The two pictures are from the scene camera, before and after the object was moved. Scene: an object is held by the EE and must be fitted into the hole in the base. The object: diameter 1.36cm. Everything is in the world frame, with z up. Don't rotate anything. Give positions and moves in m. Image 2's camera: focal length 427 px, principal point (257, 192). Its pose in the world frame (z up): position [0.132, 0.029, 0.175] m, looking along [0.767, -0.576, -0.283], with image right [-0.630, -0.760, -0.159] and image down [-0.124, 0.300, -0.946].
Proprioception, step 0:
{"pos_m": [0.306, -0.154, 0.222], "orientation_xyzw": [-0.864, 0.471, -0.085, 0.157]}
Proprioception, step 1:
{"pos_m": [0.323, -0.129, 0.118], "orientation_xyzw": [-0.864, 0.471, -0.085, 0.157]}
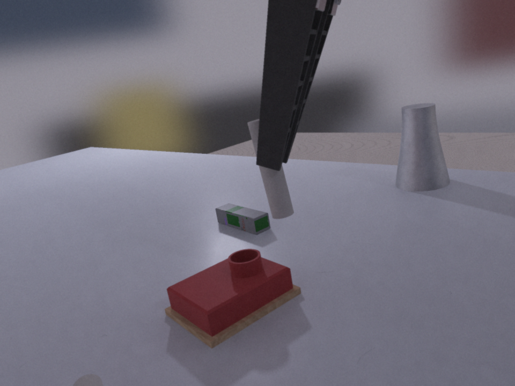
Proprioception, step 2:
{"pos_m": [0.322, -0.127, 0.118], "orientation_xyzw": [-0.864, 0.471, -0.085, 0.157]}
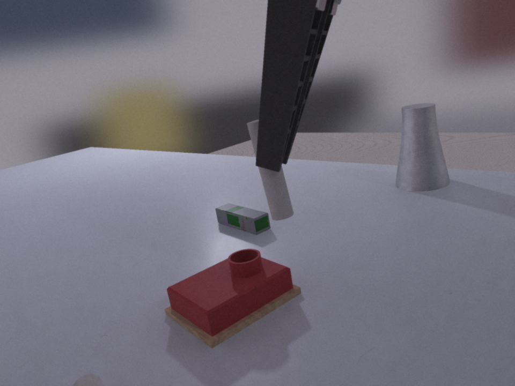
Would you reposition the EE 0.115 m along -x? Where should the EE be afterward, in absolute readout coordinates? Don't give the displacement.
[0.207, -0.127, 0.118]

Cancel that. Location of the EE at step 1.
[0.323, -0.129, 0.118]
